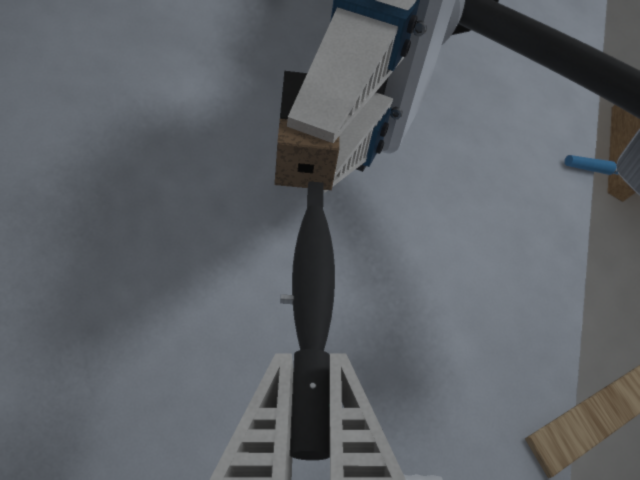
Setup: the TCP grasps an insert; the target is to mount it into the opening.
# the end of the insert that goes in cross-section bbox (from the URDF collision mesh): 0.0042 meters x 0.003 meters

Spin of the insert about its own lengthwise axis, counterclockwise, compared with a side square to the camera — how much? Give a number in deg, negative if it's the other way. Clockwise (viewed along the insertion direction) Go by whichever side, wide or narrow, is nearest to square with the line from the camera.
-6
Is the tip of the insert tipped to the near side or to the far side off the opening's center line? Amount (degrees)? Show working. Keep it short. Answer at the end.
If it were straight, the insert would be seen about 43° from end-on
It's seen about 43° from end-on
Its rear end leans 43 - 43 = 0°
So: 0°
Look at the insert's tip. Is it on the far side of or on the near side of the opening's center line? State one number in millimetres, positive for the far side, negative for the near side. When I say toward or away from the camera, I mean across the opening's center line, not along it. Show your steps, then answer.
Tip at (315, 185), opening at (305, 168)
Gap along the axis ≈ 3.6 mm
Pushed straight in, it lands at (315, 177)
Its miss has a component of 8.4 px to the far side
Scale that way ≈ 2.64 px/mm
Offset = 8.4 / 2.64 = 3.2 mm
So: 3.2
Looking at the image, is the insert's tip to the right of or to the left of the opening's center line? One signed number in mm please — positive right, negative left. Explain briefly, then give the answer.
Tip at (315, 185), opening at (305, 168)
Gap along the axis ≈ 3.6 mm
Pushed straight in, it lands at (315, 177)
Its miss has a component of 10.0 px right
Scale that way ≈ 3.48 px/mm
Offset = 10.0 / 3.48 = 2.9 mm
So: 2.9
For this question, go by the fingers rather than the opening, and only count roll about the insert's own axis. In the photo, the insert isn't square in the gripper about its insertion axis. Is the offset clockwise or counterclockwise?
Clockwise
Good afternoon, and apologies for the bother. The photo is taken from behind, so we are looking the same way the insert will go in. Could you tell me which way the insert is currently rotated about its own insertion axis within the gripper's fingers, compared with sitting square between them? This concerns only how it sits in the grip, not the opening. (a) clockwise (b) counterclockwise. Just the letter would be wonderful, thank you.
a
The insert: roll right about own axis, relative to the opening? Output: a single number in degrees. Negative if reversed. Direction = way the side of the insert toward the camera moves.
0
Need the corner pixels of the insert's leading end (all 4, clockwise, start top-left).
(308, 180), (323, 182), (322, 190), (307, 188)
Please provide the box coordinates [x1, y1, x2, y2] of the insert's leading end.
[307, 180, 323, 190]
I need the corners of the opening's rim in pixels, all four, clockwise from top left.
(298, 163), (314, 164), (313, 173), (297, 172)
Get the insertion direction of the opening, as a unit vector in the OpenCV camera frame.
[0.00, -0.76, 0.65]
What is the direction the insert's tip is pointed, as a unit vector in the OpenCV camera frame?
[0.00, -0.76, 0.65]
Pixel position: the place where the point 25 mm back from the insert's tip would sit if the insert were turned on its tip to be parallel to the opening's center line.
(314, 252)
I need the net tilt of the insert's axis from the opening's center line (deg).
0
